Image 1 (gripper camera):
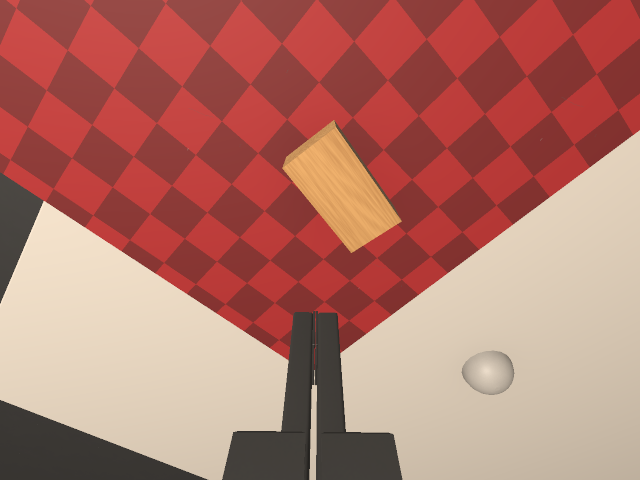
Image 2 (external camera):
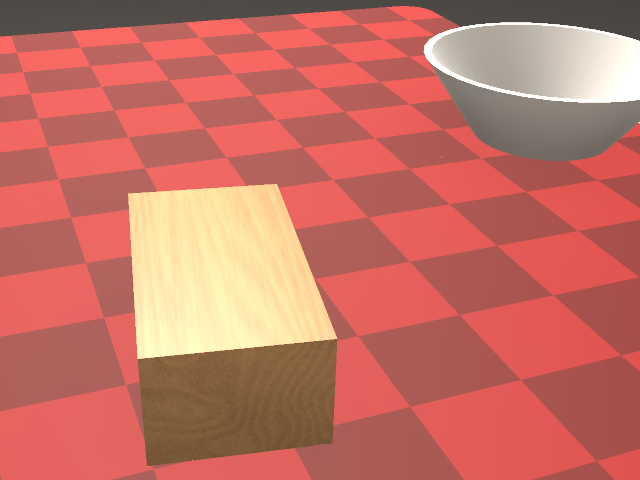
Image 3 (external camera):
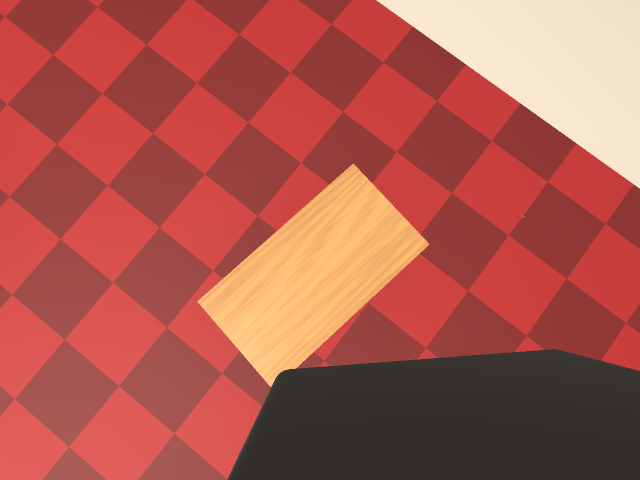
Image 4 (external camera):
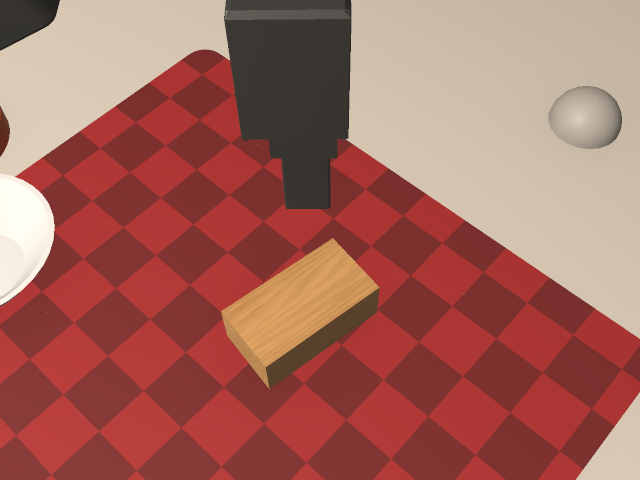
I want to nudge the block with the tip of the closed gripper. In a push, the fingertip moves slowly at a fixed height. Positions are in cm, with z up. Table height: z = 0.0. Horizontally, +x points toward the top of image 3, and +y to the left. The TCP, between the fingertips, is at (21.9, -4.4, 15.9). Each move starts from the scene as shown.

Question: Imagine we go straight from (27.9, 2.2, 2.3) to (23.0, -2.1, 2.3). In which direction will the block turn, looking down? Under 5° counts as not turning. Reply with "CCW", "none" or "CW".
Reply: CCW

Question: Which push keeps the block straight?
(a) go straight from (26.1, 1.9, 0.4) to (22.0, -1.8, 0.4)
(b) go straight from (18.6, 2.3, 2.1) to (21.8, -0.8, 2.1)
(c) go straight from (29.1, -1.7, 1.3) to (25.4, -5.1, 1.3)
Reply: (b)

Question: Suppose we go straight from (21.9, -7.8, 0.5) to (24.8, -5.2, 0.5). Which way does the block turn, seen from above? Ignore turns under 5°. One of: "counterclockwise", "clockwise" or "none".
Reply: counterclockwise
